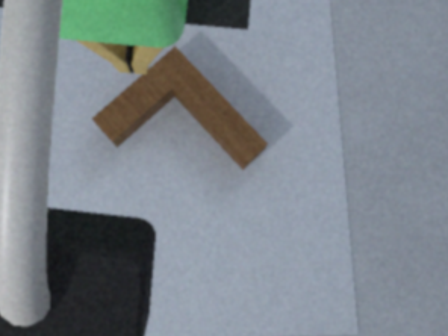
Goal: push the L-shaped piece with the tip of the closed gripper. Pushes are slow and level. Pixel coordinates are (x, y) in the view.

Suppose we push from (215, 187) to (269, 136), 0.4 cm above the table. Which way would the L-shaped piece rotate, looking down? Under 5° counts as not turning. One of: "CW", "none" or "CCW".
CCW
